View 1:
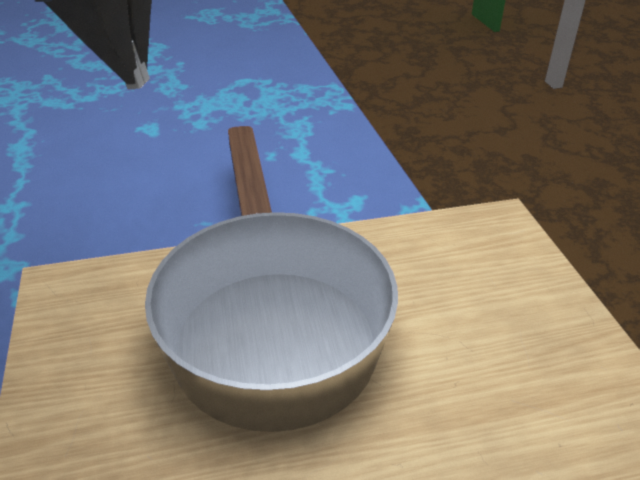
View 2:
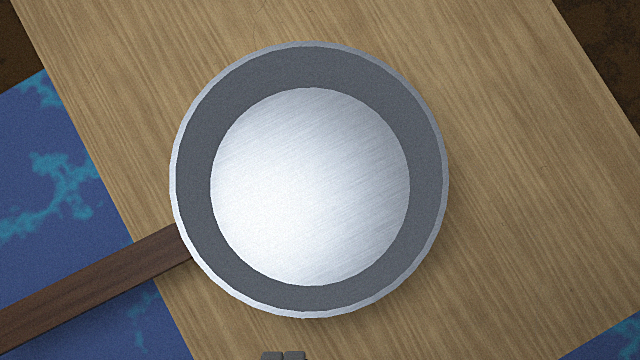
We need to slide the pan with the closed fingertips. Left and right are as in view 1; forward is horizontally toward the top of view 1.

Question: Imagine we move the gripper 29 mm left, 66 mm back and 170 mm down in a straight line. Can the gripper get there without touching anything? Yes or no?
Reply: Yes
